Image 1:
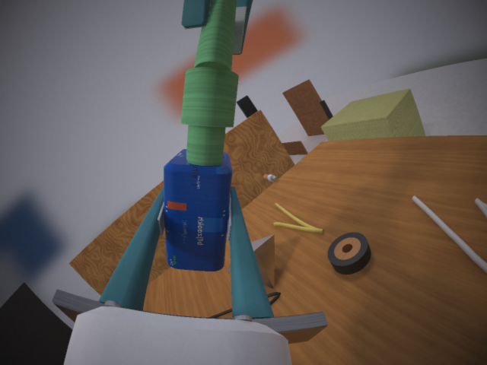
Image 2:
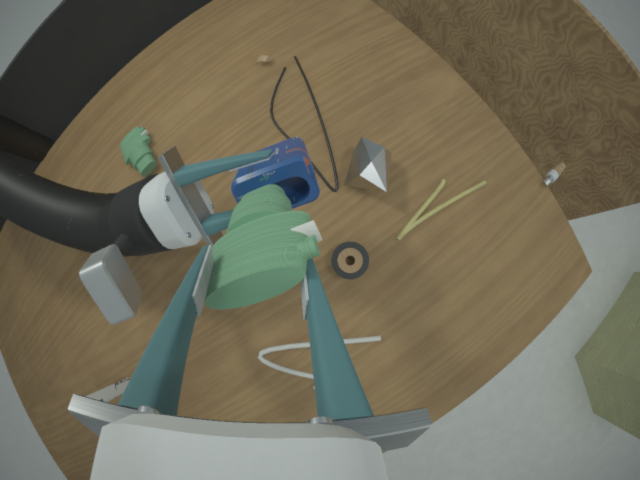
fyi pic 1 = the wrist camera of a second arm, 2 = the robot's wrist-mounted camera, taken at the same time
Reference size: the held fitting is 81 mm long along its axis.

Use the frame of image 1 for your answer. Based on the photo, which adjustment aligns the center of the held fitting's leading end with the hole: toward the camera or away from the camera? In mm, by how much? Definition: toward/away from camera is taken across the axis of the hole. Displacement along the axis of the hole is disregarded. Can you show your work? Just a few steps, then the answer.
Image 1: tip at (204, 159), hole at (208, 154)
Image 2: tip at (262, 200), hole at (286, 193)
Let g be the gap along the axis, d the offset away from image 1's camera, and s the offset to the right in image 1
s ≈ -1.8 mm
In image 1 it looks -2.5 mm out along the axis: 0.99 g + 0.17 d = -2.5
In image 2 it looks -14.7 mm across the axis (right is positive): 0.93 d + 0.38 s = -14.7
Solving: g = 0.1 mm, d = -15.1 mm
Final answer: away, 15.1 mm
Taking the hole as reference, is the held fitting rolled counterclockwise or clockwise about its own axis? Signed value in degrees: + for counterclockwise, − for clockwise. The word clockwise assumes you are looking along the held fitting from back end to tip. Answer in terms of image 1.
+2
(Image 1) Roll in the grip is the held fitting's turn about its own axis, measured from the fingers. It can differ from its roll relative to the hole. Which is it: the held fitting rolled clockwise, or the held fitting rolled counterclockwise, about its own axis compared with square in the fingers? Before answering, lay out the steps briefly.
Across its tip, its midline runs from (188, 158) to (221, 160)
Square in the fingers, that would run from (190, 157) to (219, 161)
So it's rolled about 26° counterclockwise
Final answer: counterclockwise
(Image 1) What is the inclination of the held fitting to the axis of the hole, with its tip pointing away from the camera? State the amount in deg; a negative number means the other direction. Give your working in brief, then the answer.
If it were straight, the held fitting would be seen about 79° from end-on
It's seen about 79° from end-on
Its back end leans 79 - 79 = 0°
Final answer: 0
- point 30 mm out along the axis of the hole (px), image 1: (213, 102)
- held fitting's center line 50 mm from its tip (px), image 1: (214, 60)
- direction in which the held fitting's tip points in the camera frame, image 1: [-0.10, 0.95, 0.28]
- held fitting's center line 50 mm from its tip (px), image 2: (257, 244)
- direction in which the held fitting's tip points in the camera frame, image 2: [-0.12, -0.54, 0.83]
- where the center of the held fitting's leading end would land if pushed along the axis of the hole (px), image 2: (262, 200)
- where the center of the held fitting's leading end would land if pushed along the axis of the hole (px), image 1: (204, 159)
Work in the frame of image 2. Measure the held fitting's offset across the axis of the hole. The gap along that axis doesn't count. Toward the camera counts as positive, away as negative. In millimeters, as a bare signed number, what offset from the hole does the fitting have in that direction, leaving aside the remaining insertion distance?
-5.5
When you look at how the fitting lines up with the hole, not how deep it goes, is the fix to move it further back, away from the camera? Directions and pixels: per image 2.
No
